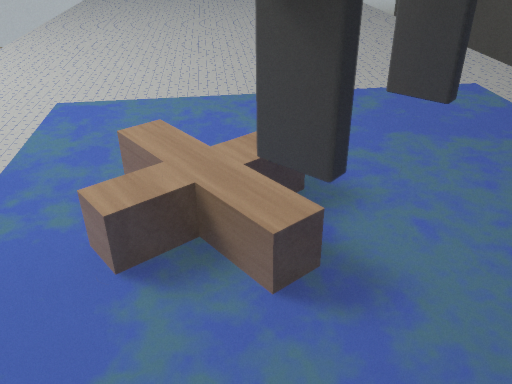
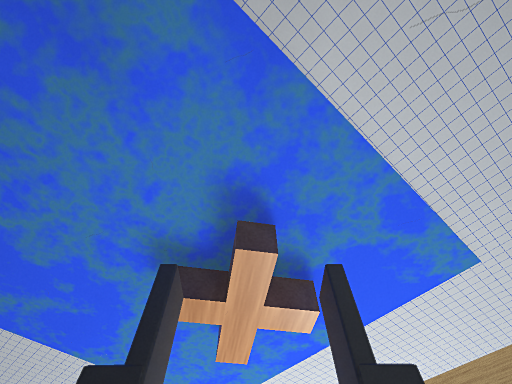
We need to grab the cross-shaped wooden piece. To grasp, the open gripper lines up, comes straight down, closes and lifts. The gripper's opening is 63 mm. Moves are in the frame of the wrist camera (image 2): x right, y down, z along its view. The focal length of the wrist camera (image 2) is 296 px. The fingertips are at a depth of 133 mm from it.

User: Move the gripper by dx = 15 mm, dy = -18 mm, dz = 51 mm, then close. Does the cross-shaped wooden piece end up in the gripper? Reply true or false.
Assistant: false

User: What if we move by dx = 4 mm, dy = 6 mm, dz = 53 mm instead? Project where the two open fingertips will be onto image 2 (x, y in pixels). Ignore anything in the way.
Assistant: [208, 266] and [308, 266]

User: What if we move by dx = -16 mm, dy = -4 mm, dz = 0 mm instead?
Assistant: [146, 272] and [287, 271]

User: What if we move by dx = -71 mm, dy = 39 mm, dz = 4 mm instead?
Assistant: [29, 363] and [166, 363]

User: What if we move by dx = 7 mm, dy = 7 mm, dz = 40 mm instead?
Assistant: [210, 273] and [318, 273]
